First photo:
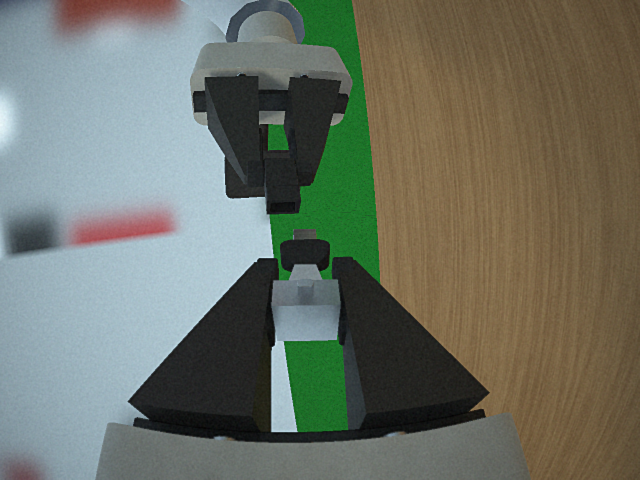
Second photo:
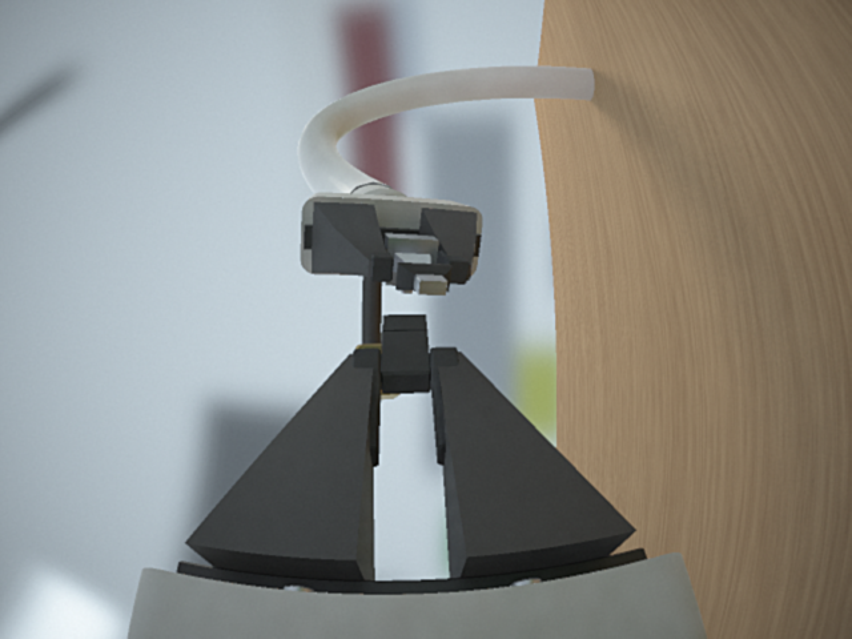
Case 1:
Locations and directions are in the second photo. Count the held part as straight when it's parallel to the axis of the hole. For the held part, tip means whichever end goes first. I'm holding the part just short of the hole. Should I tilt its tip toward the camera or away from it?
Away from the camera.

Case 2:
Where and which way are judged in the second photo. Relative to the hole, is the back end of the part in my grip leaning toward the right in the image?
No

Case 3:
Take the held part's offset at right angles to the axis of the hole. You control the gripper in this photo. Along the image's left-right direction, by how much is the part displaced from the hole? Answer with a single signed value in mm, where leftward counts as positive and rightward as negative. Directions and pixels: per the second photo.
-9.2 mm

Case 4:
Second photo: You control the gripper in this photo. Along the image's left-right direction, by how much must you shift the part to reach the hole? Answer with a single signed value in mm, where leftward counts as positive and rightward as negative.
+9.2 mm

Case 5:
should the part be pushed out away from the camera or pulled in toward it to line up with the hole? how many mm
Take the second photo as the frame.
pushed out away from the camera, 8.6 mm
